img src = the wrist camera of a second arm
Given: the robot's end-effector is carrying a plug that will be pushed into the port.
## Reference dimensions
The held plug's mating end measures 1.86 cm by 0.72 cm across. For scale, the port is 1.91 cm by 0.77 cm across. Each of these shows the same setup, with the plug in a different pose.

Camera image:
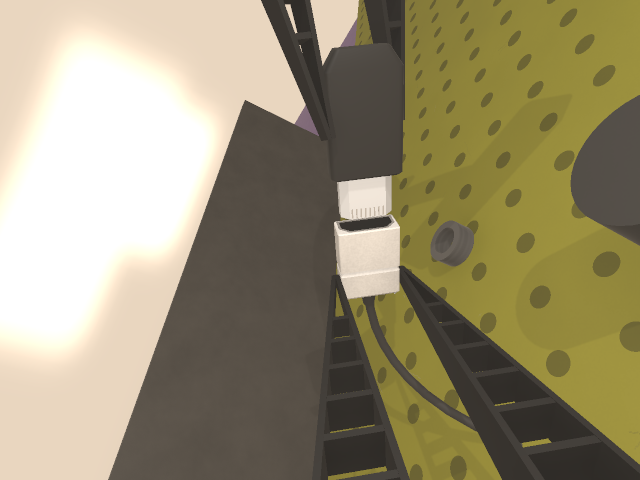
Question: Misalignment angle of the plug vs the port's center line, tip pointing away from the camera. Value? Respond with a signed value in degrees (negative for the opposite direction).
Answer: 0

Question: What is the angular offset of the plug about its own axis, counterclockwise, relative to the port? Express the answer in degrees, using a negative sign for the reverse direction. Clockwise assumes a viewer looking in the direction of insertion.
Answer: 0

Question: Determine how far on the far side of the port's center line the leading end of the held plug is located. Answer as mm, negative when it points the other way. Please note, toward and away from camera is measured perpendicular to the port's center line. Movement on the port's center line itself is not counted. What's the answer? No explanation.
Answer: -0.1
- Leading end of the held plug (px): (365, 213)
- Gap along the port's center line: 4.4 mm

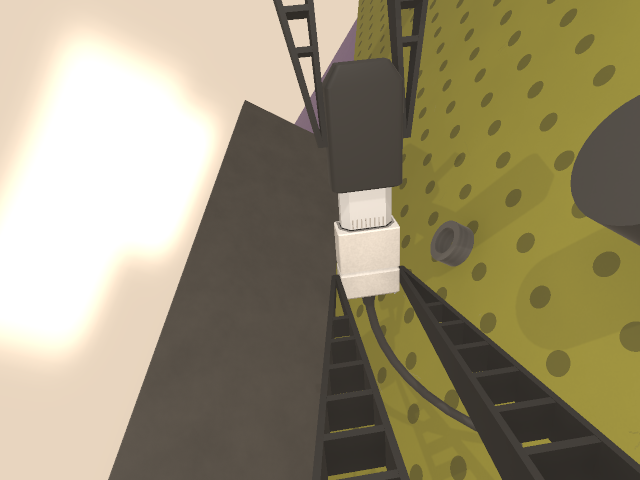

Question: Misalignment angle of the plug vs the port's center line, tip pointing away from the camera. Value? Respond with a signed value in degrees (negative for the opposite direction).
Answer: 0

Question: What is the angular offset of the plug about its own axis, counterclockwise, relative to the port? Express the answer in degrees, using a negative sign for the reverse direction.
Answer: 0

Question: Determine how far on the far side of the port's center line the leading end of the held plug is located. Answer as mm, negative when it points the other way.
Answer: 0.0
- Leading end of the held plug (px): (366, 223)
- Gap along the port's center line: 0.1 mm

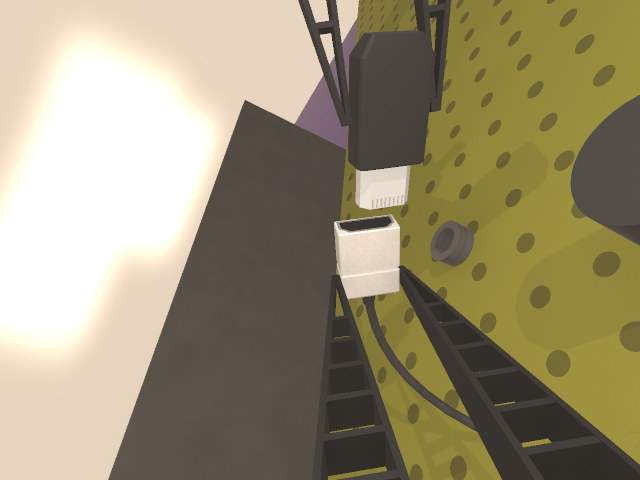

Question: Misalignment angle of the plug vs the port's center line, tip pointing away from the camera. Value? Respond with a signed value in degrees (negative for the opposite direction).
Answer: 1

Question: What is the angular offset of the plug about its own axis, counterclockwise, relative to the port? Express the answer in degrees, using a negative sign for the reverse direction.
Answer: 9

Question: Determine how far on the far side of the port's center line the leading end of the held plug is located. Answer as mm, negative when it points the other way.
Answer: 1.7
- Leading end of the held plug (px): (383, 203)
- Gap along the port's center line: 7.4 mm
